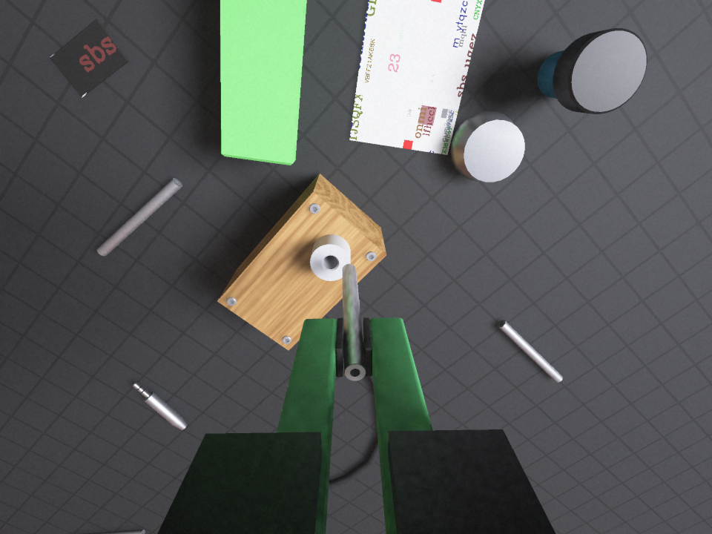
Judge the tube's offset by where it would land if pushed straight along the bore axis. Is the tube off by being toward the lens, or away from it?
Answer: Toward the lens, 2.6 mm.

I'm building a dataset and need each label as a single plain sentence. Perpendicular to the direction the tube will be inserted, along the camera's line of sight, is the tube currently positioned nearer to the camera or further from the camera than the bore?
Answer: It is positioned nearer to the camera.

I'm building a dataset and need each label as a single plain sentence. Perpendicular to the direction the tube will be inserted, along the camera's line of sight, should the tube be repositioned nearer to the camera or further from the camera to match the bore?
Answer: It should be repositioned further from the camera.

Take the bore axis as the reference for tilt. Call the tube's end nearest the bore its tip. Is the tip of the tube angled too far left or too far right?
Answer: Too far left

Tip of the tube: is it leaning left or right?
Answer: Left.

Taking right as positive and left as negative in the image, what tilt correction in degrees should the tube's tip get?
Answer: 2°

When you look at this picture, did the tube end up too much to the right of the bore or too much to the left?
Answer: right
